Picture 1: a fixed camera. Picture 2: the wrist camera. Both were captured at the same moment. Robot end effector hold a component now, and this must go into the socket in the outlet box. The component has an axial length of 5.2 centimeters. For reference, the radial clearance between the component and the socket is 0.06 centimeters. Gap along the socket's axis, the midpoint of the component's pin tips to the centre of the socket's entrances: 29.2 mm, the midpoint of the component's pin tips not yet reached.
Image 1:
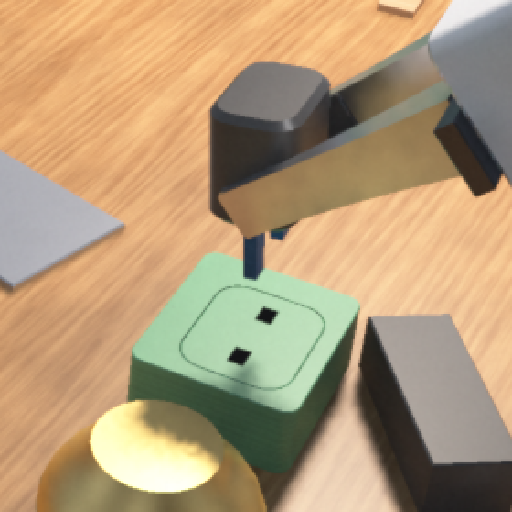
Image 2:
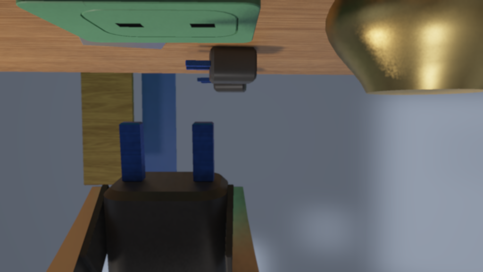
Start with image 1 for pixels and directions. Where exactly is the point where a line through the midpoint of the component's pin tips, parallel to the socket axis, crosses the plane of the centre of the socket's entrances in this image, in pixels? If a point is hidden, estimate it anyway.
x=255, y=336
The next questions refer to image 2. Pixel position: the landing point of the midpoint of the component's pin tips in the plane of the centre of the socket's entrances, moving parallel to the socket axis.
x=165, y=25
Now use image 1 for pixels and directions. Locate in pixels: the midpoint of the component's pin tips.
x=266, y=254
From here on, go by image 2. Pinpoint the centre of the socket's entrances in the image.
x=166, y=25
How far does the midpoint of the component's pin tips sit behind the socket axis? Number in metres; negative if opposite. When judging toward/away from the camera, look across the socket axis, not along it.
-0.001
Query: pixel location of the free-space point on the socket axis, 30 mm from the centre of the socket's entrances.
x=167, y=124
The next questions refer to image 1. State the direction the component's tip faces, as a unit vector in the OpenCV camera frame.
[0.04, 0.88, 0.48]
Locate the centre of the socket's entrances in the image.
x=253, y=335
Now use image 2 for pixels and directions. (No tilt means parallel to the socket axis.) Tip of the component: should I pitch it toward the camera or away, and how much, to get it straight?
Away, 6°
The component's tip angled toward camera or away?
toward
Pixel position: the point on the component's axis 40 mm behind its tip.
x=171, y=244
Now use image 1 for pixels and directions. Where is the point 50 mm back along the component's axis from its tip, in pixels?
x=270, y=98
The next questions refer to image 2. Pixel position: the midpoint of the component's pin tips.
x=167, y=122
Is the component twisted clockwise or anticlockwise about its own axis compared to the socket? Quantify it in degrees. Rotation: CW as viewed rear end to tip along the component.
Anticlockwise, 1 deg
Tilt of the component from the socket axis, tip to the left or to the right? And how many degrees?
Left, 1 deg
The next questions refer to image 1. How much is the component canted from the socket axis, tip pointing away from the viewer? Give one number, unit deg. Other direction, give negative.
-2
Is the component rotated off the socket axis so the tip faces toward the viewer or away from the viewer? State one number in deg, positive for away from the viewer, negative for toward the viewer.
-2
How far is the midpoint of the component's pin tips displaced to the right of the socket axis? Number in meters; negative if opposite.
0.001
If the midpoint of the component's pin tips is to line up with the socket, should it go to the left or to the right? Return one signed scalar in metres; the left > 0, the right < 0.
0.001
